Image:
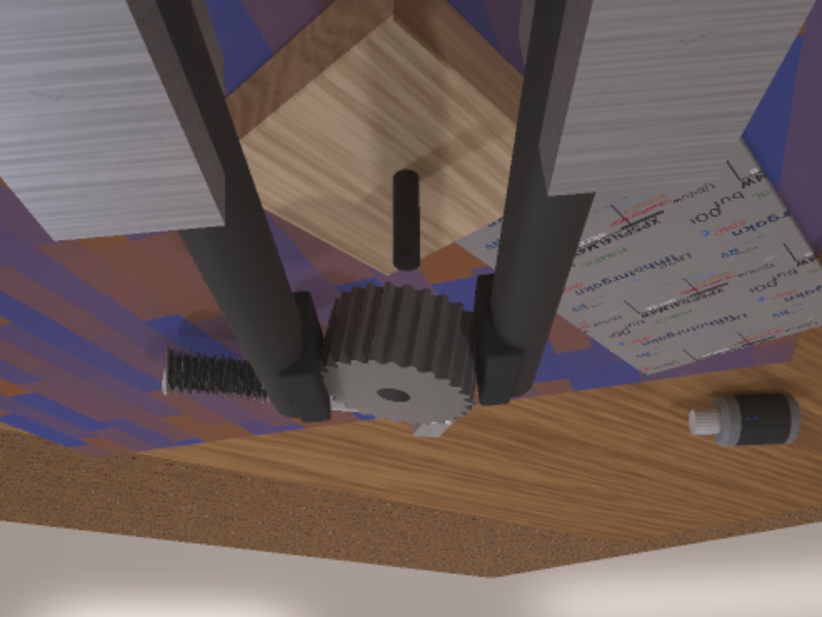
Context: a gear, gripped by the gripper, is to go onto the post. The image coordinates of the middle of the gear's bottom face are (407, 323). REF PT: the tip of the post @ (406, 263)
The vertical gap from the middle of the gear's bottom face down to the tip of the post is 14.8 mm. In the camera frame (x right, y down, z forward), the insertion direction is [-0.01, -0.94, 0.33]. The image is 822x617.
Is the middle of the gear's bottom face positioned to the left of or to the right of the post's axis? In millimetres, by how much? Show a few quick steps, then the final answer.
Leading end at (407, 323), post at (406, 263)
Gap along the axis ≈ 14.8 mm
Pushed straight on, it lands at (407, 268)
Its miss has a component of 0.5 px to the right
Scale that way ≈ 4.19 px/mm
Offset = 0.5 / 4.19 = 0.1 mm
=> right, 0.1 mm
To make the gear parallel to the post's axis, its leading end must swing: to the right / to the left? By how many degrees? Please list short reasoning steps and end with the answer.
Leading end at (407, 323)
10 mm back along its center line: (400, 362)
If it were straight, that would be at (408, 362)
The difference has a component of 7.8 px to the left
At about 4.37 px/mm, that's 7.8 / 4.37 = 1.8 mm
Its rear end leans asin(1.8 / 10) = 10° that way, so its leading end points to the right
=> left, 10°
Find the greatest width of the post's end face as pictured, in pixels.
27 px
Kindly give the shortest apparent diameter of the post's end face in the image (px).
15 px
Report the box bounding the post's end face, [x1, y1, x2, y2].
[393, 256, 420, 271]
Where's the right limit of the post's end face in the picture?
(420, 263)
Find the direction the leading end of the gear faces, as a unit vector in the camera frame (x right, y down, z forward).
[0.17, -0.93, 0.33]
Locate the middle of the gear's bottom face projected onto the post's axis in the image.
(407, 319)
